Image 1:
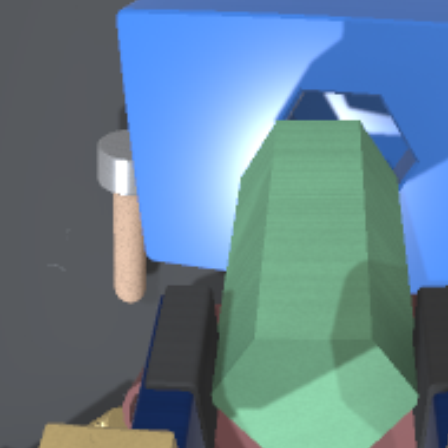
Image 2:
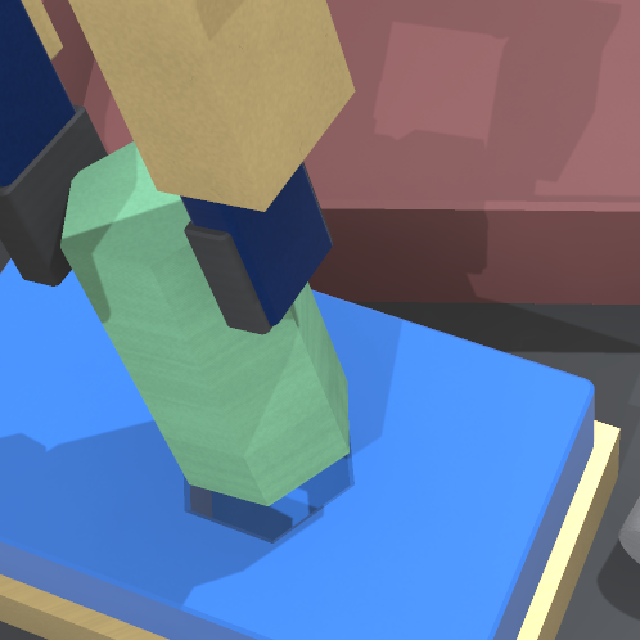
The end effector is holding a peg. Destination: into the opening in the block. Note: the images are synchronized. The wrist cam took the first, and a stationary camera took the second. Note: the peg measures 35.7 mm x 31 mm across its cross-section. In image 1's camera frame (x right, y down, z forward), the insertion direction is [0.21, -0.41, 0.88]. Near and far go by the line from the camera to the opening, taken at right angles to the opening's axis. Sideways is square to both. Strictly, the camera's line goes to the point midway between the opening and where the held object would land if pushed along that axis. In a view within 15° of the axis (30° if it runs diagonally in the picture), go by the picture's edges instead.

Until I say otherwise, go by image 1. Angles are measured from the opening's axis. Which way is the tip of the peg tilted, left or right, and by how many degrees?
Left, 14 degrees

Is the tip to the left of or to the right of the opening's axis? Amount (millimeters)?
Left, 2.4 mm

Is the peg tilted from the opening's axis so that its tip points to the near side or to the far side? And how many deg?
Near side, 3°

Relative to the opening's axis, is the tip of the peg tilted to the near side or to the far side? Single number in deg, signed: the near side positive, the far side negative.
3

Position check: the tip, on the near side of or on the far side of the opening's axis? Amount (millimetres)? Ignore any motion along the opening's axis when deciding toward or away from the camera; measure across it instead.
Far side, 1.3 mm

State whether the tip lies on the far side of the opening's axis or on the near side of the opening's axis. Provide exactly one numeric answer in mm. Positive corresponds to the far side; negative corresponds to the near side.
1.3

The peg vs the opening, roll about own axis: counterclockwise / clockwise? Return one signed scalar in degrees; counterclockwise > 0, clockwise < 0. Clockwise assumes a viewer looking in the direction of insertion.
-1

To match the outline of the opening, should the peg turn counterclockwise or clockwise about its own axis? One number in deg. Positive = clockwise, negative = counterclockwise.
-1

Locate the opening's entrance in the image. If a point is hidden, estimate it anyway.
(340, 156)

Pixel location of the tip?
(318, 177)

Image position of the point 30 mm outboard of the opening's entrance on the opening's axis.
(310, 219)

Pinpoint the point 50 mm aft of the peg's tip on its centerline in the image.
(315, 341)

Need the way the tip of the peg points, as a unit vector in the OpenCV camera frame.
[0.00, -0.55, 0.84]

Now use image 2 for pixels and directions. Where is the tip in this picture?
(270, 432)

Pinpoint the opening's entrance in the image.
(267, 454)

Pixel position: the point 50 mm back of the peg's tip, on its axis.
(184, 248)

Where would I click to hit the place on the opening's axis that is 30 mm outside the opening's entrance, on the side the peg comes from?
(238, 382)

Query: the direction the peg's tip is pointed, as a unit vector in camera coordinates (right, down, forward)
[0.16, 0.70, 0.69]

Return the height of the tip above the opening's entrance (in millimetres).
11.2 mm

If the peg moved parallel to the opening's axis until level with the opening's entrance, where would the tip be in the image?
(279, 457)

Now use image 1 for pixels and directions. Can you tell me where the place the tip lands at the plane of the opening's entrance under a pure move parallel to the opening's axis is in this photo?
(329, 156)
